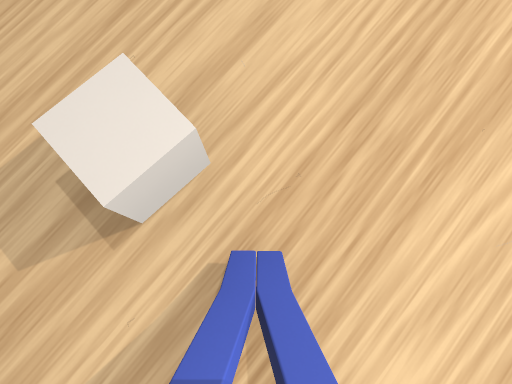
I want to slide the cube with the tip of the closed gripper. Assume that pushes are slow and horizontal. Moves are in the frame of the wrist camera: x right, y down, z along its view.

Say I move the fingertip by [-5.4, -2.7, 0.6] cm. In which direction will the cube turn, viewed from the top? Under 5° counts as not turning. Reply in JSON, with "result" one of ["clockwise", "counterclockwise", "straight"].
{"result": "clockwise"}

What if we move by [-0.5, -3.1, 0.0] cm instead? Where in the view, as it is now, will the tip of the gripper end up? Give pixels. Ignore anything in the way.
[240, 171]

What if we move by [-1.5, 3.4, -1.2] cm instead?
[207, 376]
